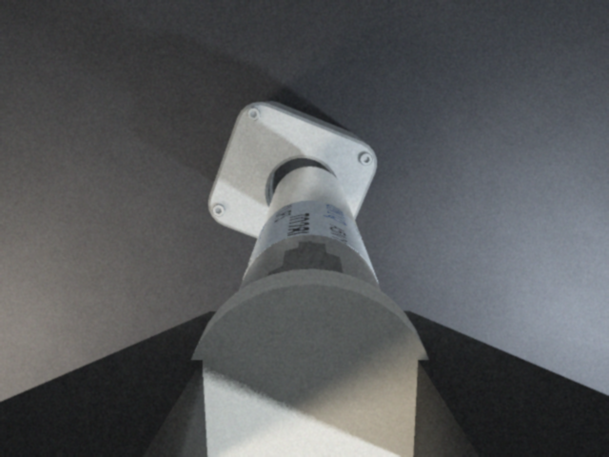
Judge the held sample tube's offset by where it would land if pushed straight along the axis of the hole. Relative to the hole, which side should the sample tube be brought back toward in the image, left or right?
Left

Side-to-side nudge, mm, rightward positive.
-2.8 mm

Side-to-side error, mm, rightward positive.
2.8 mm

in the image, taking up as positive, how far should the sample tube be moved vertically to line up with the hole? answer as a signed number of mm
+0.9 mm
